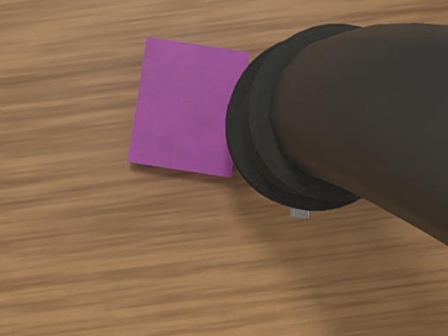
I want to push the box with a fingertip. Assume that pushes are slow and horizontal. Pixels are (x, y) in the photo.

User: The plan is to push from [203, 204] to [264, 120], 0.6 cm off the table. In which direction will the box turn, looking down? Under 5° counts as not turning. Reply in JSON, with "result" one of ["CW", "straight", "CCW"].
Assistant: {"result": "CCW"}
